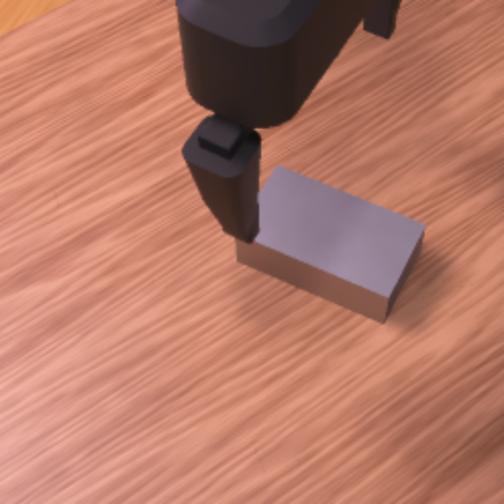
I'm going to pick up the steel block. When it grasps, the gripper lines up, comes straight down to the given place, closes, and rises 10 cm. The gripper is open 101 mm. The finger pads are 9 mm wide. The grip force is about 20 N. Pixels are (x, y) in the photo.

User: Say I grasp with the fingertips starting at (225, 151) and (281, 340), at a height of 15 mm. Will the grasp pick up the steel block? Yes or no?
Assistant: No
